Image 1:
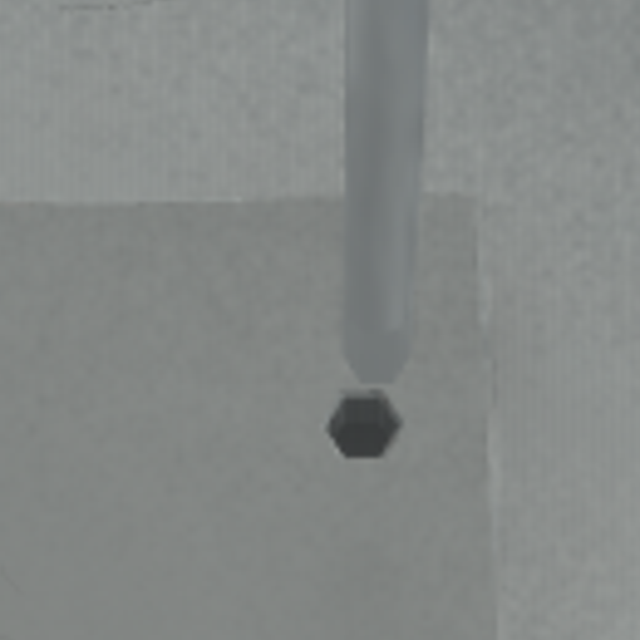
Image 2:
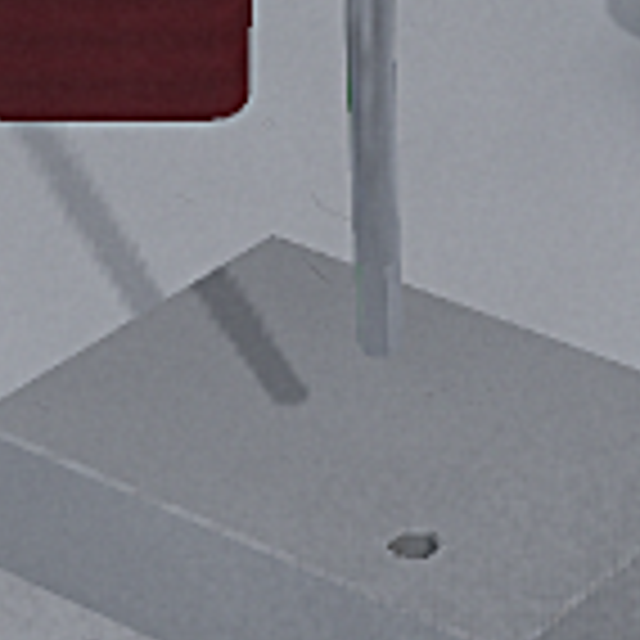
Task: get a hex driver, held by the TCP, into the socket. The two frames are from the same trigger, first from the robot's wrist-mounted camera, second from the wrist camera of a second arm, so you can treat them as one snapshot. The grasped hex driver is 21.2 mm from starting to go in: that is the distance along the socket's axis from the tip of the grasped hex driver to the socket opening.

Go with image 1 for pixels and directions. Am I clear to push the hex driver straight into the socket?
No. Shift the hex driver 0.9 mm left and 3.4 mm away from the camera. Then push it straight in.
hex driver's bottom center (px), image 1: (376, 356)
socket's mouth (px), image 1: (361, 425)
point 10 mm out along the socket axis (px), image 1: (362, 372)
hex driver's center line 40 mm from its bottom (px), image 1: (384, 97)
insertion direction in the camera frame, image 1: [0.00, 0.52, 0.86]
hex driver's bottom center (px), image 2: (380, 348)
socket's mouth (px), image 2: (413, 543)
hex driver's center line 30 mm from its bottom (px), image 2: (370, 59)
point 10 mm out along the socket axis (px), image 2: (413, 456)
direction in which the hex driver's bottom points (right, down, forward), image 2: [0.03, 0.86, 0.51]
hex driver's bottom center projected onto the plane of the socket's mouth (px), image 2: (380, 534)
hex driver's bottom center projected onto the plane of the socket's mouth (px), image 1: (374, 471)

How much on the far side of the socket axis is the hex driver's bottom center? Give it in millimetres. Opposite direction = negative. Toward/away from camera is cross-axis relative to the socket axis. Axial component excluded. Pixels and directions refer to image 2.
1.5
